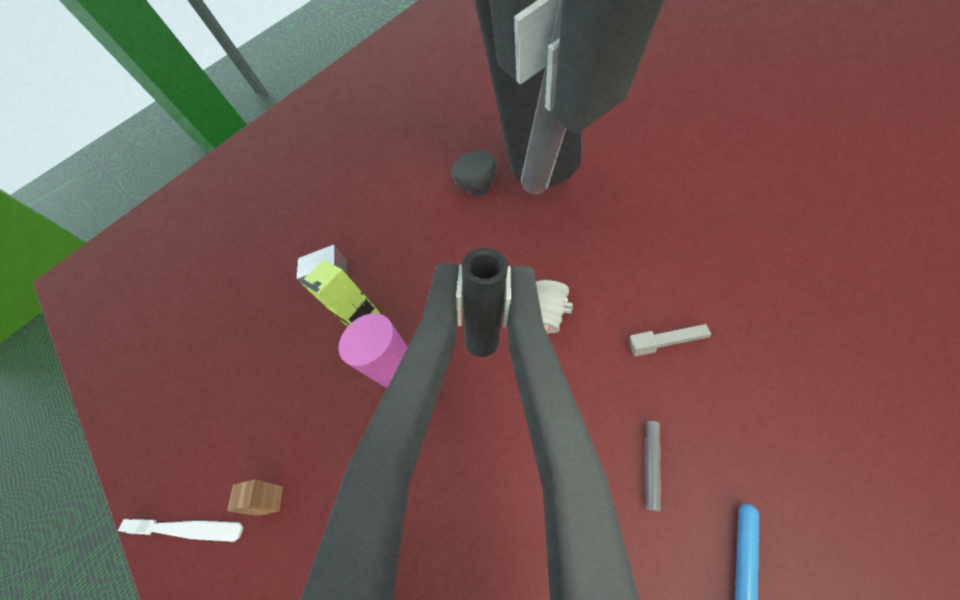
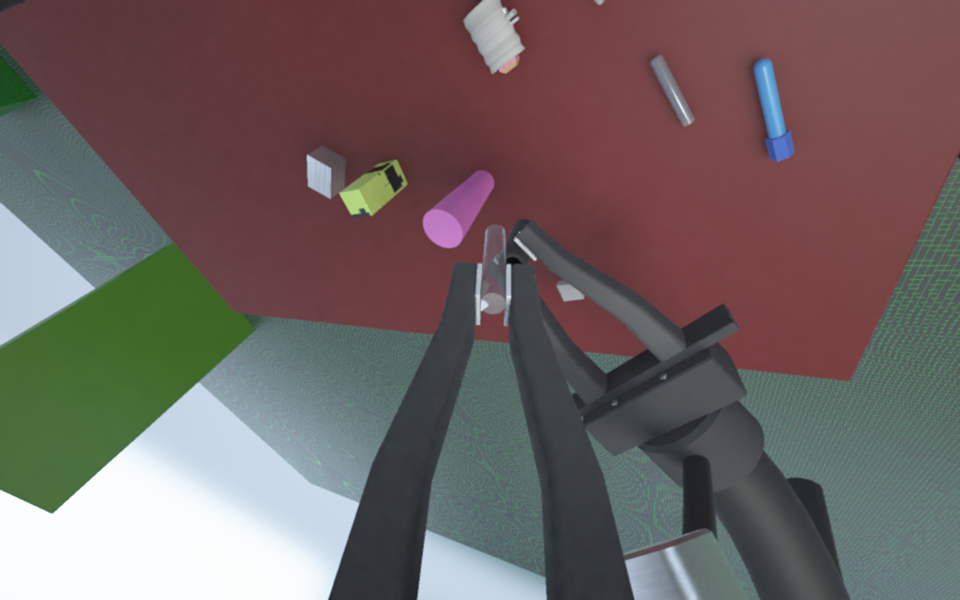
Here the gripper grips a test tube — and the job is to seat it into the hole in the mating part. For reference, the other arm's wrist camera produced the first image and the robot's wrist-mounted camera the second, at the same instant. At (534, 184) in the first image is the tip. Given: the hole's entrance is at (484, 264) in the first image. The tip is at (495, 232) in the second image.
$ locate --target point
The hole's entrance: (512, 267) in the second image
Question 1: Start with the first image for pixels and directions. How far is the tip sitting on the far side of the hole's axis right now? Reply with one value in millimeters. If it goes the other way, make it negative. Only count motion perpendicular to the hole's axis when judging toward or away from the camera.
23.8
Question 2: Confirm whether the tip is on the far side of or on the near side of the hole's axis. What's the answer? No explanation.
far side
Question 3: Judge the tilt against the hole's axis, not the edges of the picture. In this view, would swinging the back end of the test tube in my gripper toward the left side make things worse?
No
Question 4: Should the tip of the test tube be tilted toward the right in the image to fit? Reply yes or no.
yes
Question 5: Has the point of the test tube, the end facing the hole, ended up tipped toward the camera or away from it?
Away from it
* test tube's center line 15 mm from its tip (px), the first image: (542, 151)
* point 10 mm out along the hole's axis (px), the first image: (485, 245)
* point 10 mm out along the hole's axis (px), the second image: (509, 275)
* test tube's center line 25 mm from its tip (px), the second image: (494, 258)
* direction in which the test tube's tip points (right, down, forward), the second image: [0.05, -0.59, 0.81]
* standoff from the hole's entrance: 17.7 mm
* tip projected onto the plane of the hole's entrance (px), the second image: (501, 220)
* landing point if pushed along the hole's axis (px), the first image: (528, 221)
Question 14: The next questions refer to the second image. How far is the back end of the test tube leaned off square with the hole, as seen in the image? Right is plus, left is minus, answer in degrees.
11°
